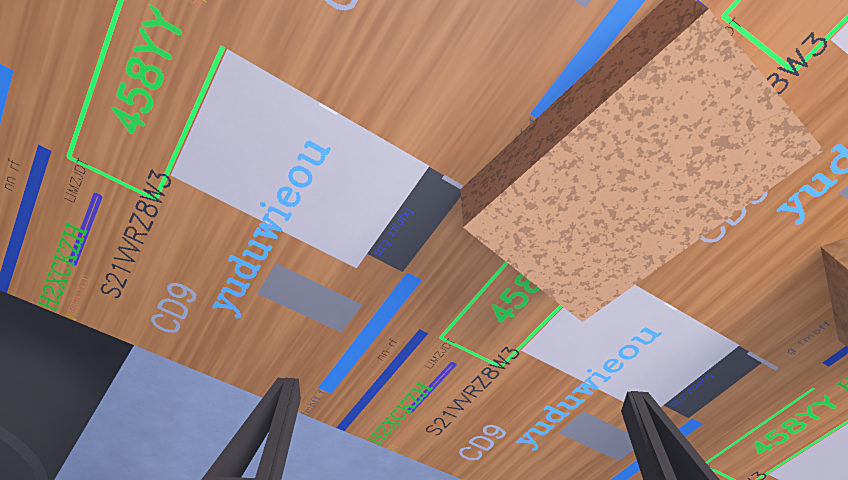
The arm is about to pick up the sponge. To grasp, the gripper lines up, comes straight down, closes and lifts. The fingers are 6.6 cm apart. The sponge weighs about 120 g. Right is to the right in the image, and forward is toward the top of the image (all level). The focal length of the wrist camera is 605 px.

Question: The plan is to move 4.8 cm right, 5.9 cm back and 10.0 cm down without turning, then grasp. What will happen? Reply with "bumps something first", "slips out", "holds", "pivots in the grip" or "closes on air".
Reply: closes on air

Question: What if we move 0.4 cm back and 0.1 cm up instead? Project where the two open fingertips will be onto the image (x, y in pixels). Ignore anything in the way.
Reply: [301, 407] and [621, 419]

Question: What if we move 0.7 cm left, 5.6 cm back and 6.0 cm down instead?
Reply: [331, 368] and [526, 376]

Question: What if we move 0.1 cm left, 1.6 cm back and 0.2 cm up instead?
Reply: [299, 447] and [606, 459]

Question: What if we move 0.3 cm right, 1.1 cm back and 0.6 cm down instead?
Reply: [325, 401] and [622, 413]

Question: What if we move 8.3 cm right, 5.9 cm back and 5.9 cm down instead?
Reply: [598, 381] and [793, 388]
